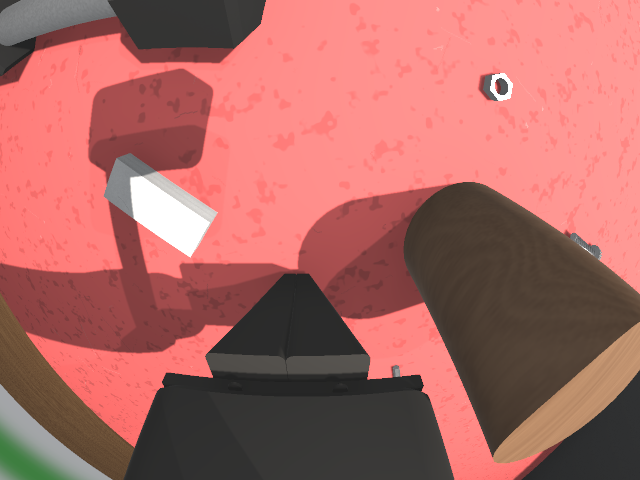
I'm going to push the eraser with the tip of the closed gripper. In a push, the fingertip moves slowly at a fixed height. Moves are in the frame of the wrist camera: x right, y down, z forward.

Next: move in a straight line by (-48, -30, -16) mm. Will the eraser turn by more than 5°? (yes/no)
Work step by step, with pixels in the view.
The push goes from (297, 285) to (199, 228).
In the view, it goes mostly left.
The center of mass is at (157, 203).
The push's line passes through the center of mass.
Pushing left, through the center of mass, slides it with almost no turn.
Answer: no

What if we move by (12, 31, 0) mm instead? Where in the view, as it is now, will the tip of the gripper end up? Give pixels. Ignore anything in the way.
(320, 340)
